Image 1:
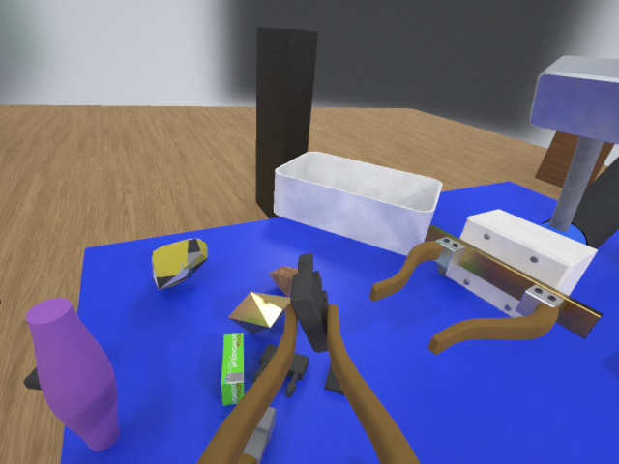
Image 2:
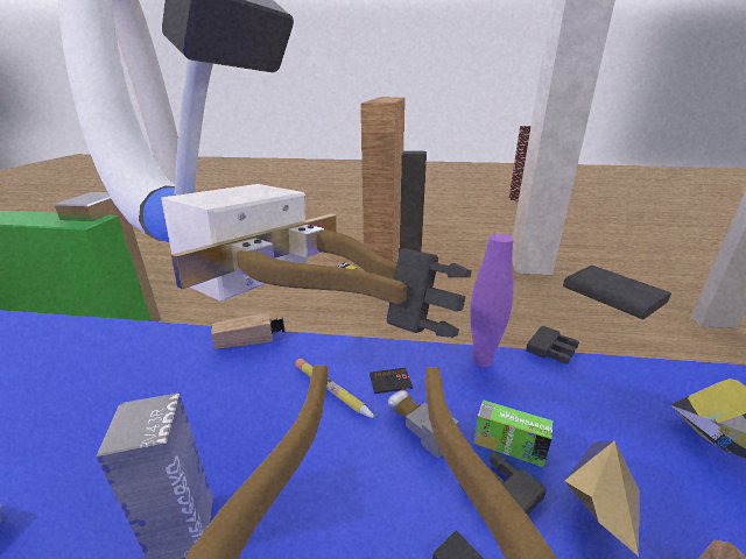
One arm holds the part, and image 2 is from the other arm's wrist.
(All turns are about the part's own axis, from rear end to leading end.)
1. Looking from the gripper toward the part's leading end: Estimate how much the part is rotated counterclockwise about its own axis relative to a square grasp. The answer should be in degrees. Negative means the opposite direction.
18
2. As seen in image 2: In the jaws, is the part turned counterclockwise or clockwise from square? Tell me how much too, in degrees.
18° clockwise
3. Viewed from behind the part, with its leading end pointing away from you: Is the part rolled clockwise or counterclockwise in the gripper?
counterclockwise
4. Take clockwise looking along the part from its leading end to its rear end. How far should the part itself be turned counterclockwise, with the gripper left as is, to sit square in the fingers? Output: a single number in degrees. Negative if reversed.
18
